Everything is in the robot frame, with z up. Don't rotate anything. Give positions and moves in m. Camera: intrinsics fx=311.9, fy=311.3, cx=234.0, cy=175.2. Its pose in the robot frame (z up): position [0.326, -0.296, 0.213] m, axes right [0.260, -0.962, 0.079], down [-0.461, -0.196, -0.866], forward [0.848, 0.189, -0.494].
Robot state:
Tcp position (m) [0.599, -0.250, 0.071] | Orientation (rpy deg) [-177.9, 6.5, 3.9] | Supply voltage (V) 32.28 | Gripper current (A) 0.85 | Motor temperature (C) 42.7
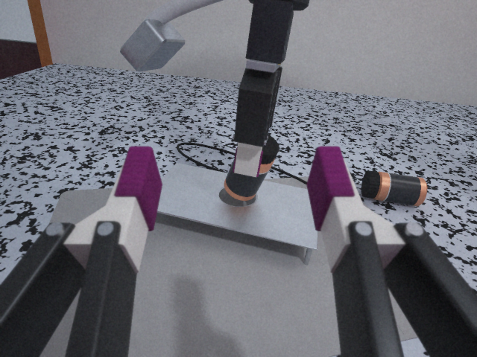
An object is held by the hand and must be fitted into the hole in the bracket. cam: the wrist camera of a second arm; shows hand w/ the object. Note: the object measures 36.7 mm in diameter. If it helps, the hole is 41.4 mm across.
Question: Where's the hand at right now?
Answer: [0.599, -0.250, 0.071]

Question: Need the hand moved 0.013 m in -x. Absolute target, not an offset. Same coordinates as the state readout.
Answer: [0.586, -0.250, 0.071]
